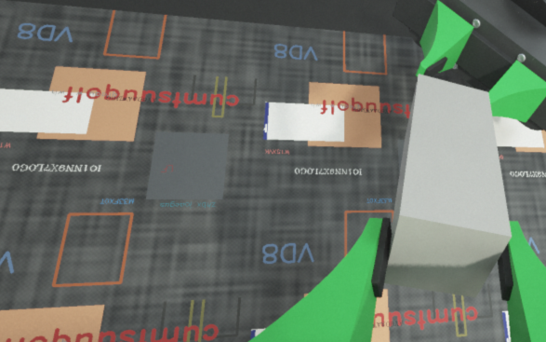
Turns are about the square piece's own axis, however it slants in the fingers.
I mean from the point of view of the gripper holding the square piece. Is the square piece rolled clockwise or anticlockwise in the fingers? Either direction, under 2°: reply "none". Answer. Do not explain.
clockwise
